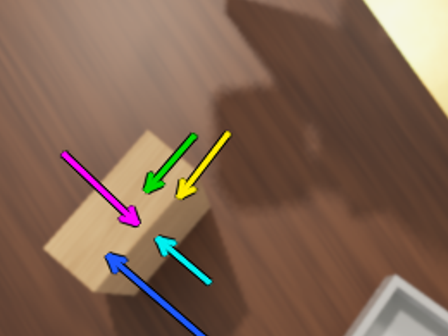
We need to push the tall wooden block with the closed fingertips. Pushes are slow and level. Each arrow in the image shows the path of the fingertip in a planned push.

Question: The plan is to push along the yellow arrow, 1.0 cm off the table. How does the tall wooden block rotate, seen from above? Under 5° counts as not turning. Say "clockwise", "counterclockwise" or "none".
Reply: none
